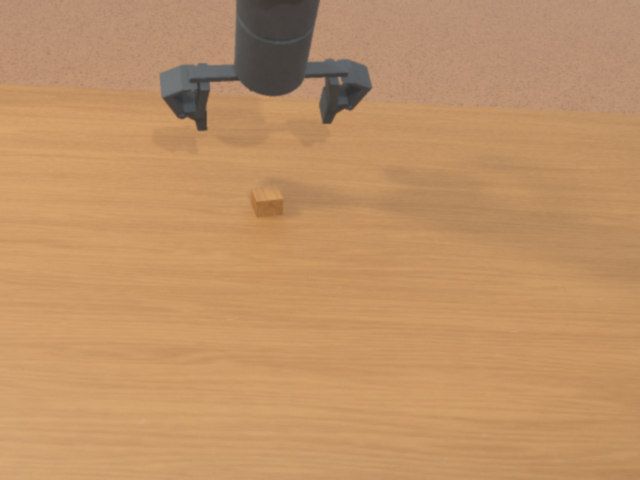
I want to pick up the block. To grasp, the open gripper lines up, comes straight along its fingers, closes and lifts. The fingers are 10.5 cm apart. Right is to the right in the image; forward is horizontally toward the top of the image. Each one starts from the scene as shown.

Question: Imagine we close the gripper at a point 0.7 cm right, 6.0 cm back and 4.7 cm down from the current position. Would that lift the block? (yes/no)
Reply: yes

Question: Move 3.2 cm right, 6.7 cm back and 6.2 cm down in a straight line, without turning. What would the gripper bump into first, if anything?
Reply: The table

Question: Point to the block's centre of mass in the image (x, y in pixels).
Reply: [266, 201]

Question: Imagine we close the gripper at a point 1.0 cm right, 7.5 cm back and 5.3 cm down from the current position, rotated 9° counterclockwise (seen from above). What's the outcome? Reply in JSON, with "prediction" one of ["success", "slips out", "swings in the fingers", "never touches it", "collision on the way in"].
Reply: {"prediction": "success"}

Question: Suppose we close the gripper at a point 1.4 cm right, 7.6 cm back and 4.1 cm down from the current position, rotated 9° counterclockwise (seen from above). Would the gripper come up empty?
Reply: Yes

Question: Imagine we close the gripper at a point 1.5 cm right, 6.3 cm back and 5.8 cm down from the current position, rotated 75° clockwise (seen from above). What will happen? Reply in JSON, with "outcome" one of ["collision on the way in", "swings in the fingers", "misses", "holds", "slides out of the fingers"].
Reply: {"outcome": "collision on the way in"}

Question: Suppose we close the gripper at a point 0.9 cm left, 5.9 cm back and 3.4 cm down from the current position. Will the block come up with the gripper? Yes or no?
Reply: No

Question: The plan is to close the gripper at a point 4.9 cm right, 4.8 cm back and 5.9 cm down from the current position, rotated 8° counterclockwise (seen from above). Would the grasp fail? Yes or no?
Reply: Yes
